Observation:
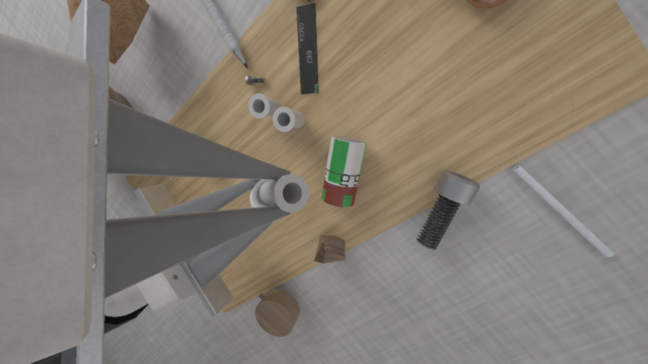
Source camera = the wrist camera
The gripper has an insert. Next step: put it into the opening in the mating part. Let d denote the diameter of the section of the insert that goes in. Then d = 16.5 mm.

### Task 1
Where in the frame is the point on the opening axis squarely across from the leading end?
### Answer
[271, 193]

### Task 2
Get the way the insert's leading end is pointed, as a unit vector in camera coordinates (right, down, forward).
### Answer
[-0.58, 0.02, 0.82]

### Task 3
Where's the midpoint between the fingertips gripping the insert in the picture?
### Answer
[286, 192]

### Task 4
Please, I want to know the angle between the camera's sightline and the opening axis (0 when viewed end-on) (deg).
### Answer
12 deg

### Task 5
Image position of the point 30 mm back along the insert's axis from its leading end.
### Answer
[291, 193]

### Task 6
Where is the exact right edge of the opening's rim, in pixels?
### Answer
[281, 195]

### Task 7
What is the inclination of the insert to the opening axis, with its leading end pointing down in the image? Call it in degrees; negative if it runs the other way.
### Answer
-9

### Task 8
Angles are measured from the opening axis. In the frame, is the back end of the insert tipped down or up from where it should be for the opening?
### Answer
down

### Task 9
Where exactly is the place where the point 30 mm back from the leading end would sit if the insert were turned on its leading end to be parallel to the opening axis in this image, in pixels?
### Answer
[279, 184]

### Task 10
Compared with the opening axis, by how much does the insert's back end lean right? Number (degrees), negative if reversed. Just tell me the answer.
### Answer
14

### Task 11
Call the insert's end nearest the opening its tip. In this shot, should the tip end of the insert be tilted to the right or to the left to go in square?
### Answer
It should be tilted to the right.

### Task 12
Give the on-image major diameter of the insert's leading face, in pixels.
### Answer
24 px

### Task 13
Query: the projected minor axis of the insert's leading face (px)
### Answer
22 px

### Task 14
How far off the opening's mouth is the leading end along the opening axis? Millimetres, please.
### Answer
Unclear from nearly end-on: probably 0 to 14 mm. A look from the side would help.

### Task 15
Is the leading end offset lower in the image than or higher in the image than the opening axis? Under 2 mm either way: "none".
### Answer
none

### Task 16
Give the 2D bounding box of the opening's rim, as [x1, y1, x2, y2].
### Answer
[257, 182, 281, 206]

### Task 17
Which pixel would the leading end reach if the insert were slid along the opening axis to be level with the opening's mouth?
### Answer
[269, 194]

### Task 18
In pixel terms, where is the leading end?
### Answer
[271, 192]

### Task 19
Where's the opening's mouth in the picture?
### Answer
[269, 194]
